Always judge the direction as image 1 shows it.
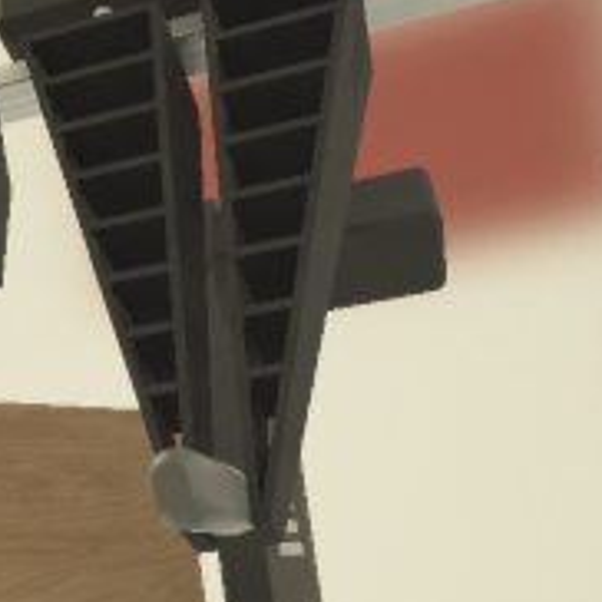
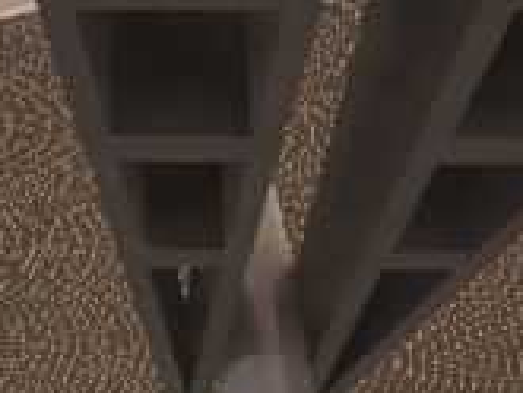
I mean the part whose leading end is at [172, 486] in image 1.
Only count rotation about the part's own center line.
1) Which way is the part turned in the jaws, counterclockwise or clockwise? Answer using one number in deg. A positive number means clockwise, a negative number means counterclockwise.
-6

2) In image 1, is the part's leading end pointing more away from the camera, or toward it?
toward
